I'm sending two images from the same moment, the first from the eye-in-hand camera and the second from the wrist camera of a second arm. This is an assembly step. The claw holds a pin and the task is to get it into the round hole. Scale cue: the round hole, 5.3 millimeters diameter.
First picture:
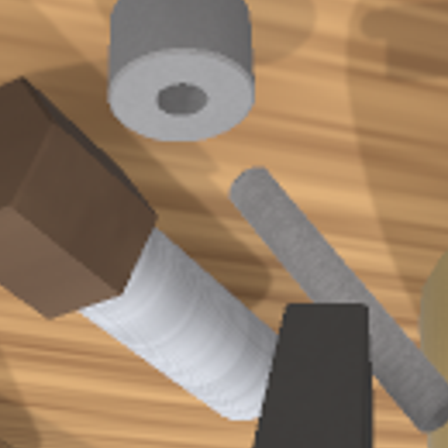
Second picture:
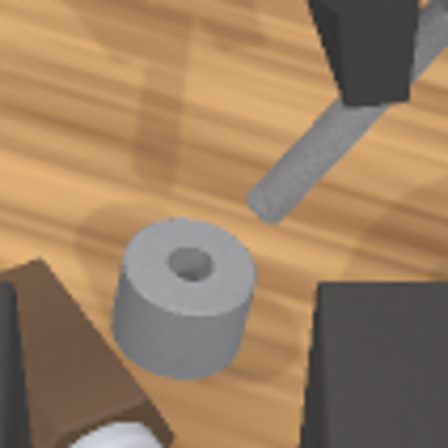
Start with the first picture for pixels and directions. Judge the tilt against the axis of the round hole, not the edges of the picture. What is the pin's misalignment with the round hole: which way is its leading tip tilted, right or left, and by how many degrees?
Left, 29.3 degrees
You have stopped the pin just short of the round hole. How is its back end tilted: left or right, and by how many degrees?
Right, 29.3°
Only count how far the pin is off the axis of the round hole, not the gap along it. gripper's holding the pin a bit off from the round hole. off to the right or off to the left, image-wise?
to the right
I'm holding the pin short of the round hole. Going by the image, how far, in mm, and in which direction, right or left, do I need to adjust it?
6.1 mm, left
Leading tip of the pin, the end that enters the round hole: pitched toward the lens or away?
Away
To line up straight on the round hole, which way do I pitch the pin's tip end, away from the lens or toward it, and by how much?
Toward the lens, 4.3°
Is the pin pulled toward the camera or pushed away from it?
pushed
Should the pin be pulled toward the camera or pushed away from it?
pulled
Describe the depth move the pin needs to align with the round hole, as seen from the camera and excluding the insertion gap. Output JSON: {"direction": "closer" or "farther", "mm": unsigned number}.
{"direction": "closer", "mm": 1.2}
